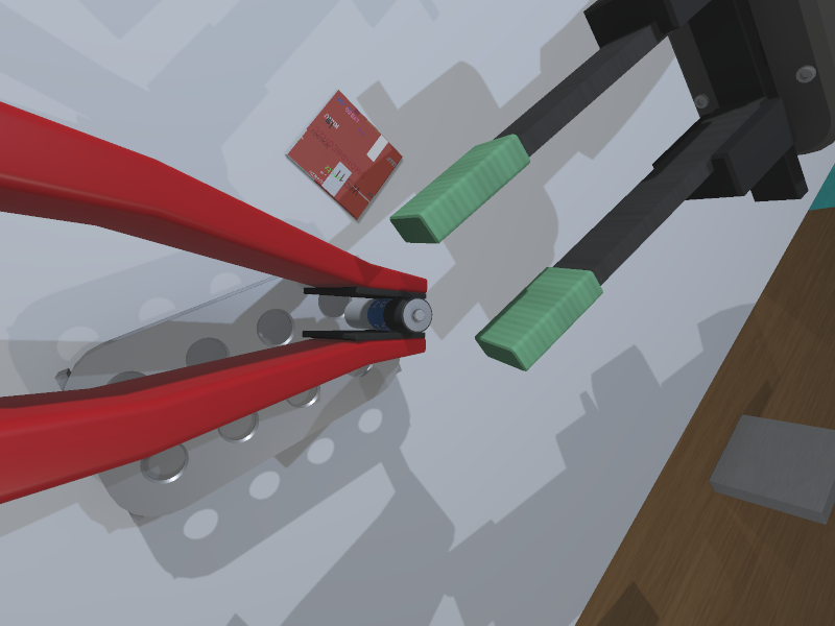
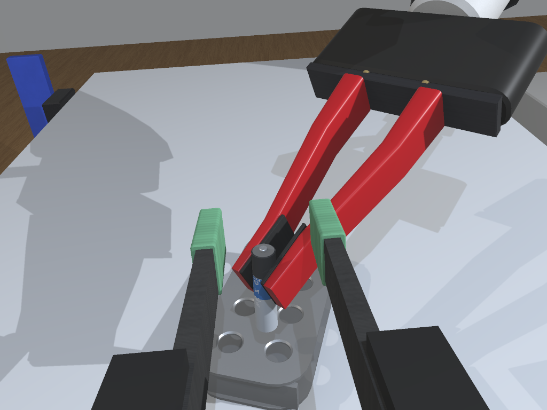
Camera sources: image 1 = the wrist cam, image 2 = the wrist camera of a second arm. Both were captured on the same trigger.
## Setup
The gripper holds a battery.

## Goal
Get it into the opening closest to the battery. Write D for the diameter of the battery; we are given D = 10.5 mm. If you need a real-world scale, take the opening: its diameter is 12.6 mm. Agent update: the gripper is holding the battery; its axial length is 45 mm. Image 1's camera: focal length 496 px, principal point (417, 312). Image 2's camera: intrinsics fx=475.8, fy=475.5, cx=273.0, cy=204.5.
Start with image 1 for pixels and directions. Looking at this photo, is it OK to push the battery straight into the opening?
Not yet. Swing the battery's tail end 3° to the far side, pivoting on its tip. Shift the battery 4.7 mm toward the top of the picture and 1.5 mm to the near side. Then slide it straight in.
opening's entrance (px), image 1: (335, 301)
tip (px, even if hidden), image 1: (357, 314)
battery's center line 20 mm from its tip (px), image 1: (381, 314)
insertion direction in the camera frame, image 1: [-0.54, -0.01, 0.84]
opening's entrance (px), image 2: (278, 350)
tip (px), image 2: (266, 324)
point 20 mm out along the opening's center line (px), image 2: (276, 321)
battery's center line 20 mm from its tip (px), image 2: (265, 292)
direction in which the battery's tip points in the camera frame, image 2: [0.03, 0.86, 0.51]
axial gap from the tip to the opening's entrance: 16.4 mm
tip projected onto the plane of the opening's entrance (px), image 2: (268, 348)
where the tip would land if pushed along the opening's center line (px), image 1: (339, 313)
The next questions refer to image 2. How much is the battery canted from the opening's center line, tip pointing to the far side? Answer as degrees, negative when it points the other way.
-2
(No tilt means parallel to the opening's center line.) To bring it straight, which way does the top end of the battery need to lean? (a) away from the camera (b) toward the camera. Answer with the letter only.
b
